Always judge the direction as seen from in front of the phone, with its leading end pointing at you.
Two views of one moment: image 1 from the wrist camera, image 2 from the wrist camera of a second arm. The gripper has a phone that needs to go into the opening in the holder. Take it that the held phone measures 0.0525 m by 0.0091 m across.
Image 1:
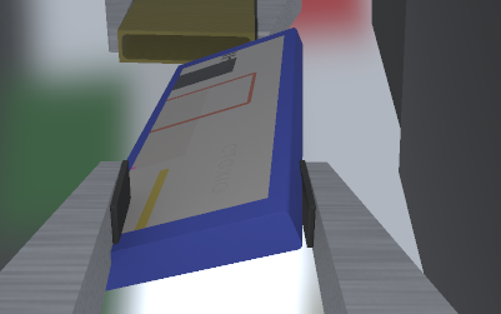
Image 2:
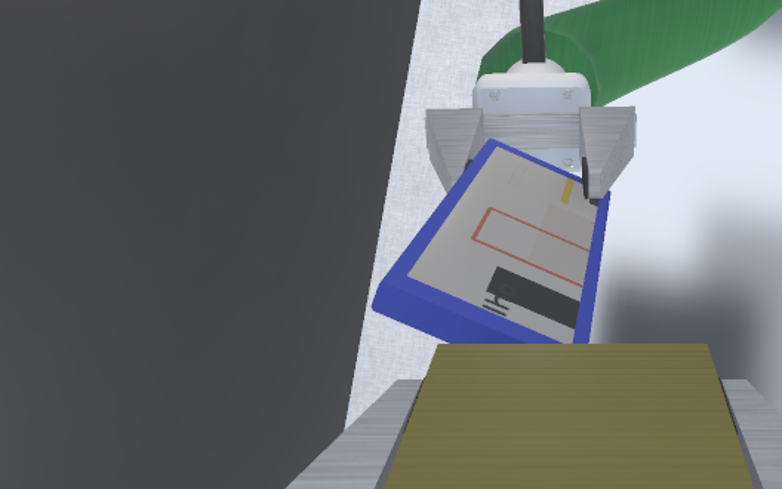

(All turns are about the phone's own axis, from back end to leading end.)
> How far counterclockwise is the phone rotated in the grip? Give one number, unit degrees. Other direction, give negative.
-23.1
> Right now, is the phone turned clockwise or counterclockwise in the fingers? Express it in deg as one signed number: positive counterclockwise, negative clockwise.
-23.1
